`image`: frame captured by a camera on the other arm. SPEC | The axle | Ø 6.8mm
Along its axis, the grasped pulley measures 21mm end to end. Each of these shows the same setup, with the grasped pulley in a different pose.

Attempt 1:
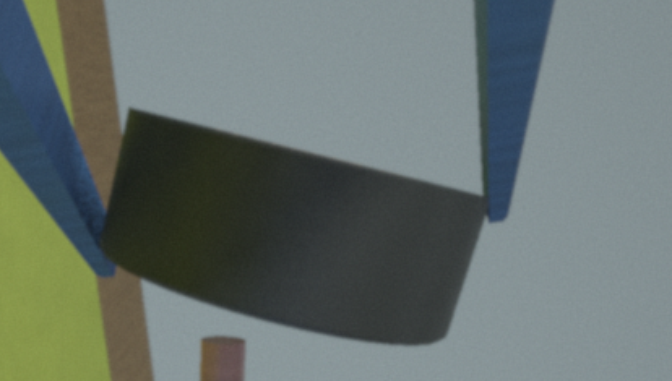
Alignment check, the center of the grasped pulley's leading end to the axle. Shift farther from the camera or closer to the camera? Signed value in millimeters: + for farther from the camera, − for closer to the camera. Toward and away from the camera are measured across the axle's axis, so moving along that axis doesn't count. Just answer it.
-2.4

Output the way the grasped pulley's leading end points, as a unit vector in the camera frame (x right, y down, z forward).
[-0.24, 0.94, 0.24]

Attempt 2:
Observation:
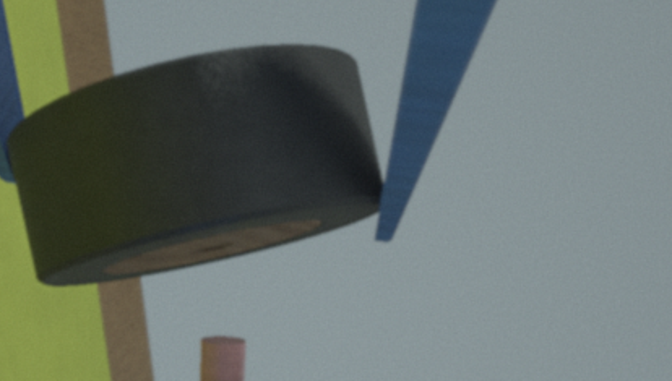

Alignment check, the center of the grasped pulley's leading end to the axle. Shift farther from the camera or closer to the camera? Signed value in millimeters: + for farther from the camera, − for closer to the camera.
-2.9

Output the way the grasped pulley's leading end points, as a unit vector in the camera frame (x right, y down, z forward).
[0.21, 0.98, 0.00]

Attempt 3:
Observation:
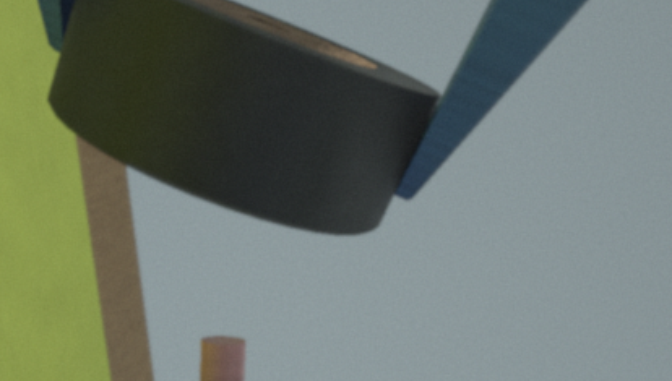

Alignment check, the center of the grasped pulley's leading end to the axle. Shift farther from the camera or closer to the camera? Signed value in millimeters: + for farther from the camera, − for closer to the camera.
-6.6

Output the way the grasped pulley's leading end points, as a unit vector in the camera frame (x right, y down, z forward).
[-0.34, 0.85, 0.40]

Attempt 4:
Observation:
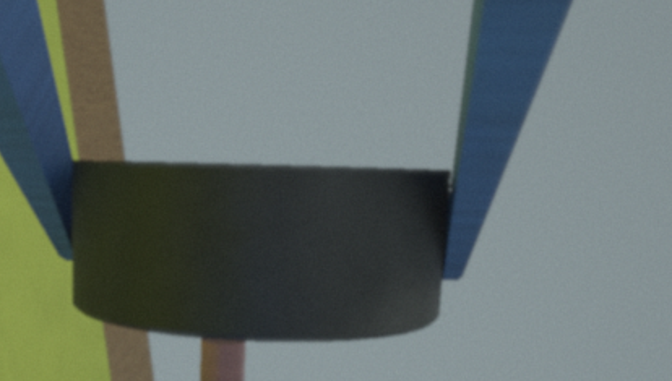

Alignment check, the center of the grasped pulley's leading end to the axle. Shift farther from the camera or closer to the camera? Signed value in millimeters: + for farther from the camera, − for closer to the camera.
0.8

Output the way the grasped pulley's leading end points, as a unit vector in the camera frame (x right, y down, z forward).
[-0.03, 0.98, 0.20]

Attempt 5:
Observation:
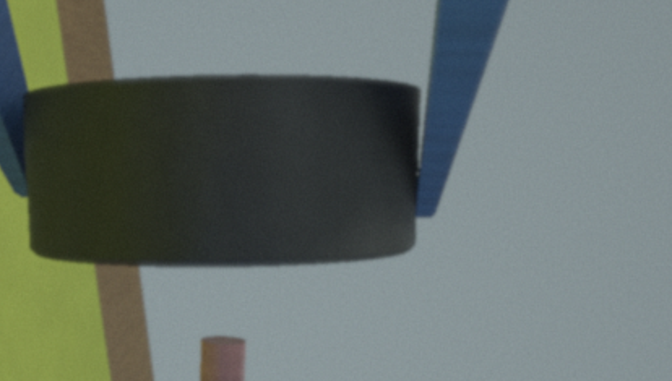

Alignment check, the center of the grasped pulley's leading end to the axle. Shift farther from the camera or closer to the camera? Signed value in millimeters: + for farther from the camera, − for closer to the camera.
5.6

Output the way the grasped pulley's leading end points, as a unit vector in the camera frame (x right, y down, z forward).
[0.01, 0.98, 0.18]

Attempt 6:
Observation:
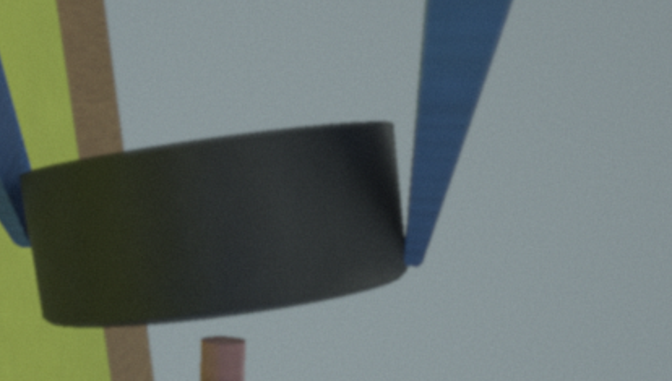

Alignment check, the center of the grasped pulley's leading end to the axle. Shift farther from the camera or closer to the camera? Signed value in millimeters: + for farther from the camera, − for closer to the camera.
1.4

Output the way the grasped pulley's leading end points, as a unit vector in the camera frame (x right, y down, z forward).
[0.13, 0.98, 0.15]

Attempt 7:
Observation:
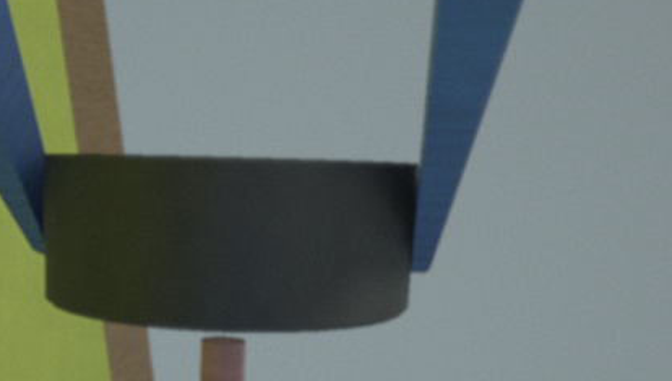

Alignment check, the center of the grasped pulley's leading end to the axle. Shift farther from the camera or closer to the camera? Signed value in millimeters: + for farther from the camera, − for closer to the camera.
0.0

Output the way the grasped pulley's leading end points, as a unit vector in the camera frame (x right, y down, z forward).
[-0.03, 0.98, 0.20]

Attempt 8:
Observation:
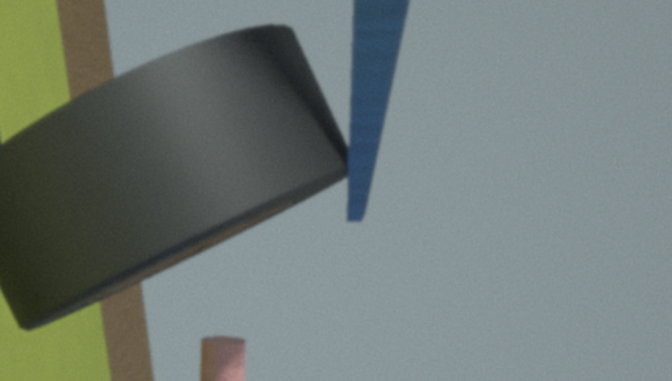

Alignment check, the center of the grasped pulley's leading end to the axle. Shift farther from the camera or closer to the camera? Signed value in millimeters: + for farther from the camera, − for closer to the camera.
2.5

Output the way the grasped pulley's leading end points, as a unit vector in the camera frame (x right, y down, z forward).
[0.44, 0.90, 0.06]
